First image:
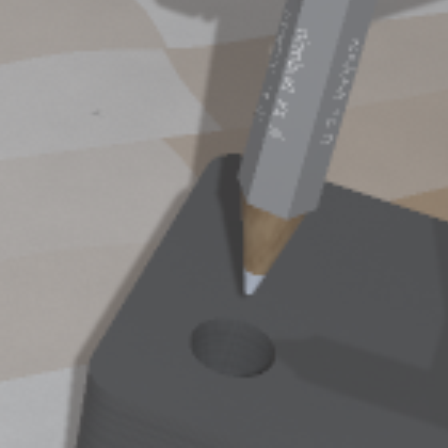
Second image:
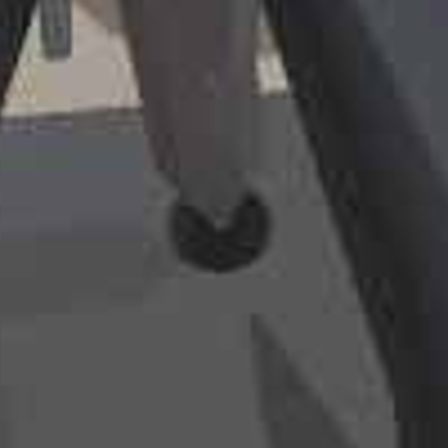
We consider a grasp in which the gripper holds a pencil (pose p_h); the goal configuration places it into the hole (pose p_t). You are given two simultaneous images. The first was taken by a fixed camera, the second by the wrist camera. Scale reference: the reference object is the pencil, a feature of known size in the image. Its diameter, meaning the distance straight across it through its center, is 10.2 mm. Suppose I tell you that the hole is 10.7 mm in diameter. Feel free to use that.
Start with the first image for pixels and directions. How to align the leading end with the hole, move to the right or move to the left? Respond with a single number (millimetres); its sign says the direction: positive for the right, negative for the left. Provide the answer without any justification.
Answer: -0.7

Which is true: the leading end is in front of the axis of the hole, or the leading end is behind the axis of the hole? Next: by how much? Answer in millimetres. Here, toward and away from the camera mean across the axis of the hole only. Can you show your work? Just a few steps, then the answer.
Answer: The first image: leading end at [248, 292], hole at [232, 347]
The second image: leading end at [221, 223], hole at [219, 225]
Let g be the gap along the axis, d the offset away from the first image's camera, and s the offset to the right in the first image
s ≈ 0.7 mm
In the first image it looks 6.5 mm out along the axis: 0.8 g + 0.6 d = 6.5
In the second image it looks 0.2 mm out along the axis: 0.45 g - 0.85 d - 0.29 s = 0.2
Solving: g = 6.1 mm, d = 2.7 mm
Final answer: Behind, 2.7 mm
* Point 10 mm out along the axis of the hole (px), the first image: [245, 277]
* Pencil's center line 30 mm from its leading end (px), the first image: [308, 80]
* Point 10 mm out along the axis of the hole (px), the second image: [220, 180]
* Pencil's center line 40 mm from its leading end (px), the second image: [186, 16]
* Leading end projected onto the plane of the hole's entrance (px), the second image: [220, 250]
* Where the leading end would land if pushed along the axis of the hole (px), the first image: [241, 334]
